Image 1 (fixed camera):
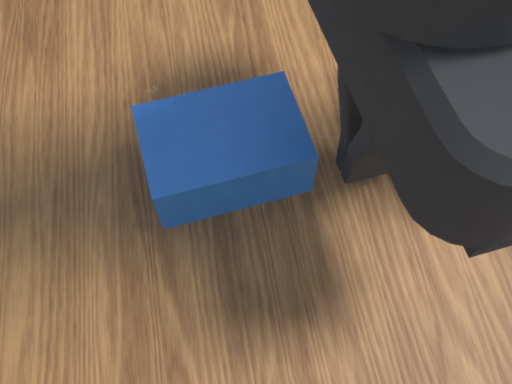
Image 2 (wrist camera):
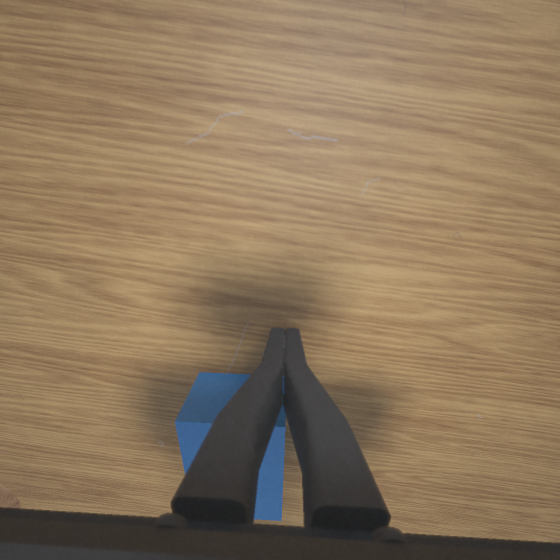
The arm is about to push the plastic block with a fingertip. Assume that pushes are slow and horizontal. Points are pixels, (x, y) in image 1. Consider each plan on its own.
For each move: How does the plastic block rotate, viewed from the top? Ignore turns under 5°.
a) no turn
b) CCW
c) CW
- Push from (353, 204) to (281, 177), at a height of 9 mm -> b
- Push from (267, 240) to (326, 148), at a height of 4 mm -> b
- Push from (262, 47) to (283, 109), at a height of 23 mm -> c
